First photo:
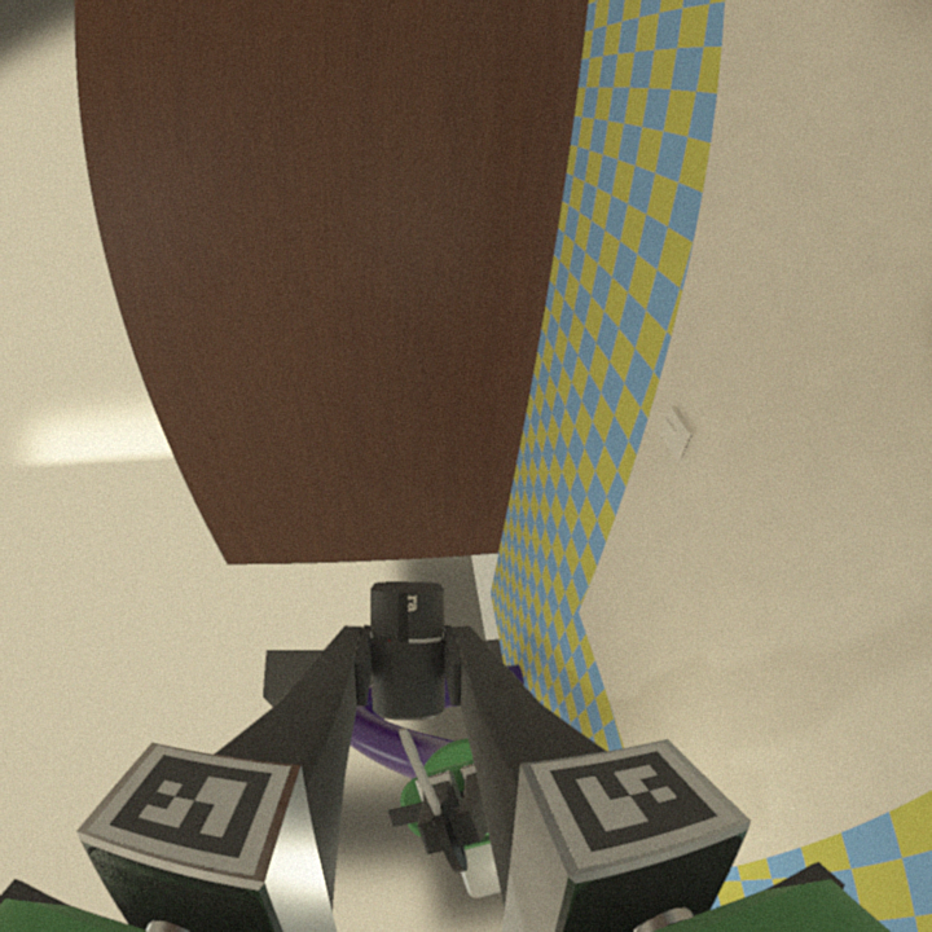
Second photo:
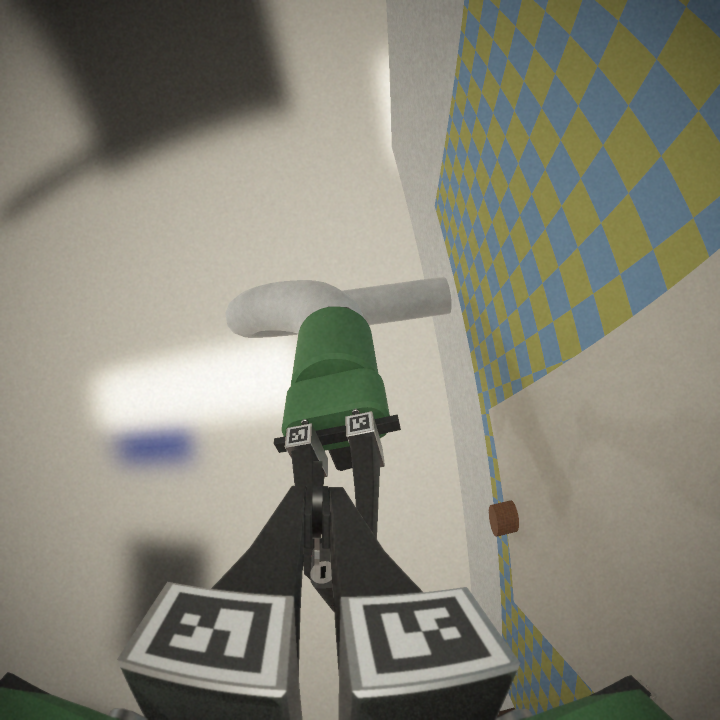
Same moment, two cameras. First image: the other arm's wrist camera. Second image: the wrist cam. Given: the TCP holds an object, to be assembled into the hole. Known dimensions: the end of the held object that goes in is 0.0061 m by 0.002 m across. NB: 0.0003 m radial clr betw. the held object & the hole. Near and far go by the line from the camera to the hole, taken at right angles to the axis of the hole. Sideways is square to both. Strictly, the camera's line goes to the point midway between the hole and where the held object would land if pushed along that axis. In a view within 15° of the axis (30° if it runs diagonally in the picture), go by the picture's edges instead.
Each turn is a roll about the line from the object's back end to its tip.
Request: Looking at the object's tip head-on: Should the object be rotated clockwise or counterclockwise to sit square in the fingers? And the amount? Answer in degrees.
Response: 0°
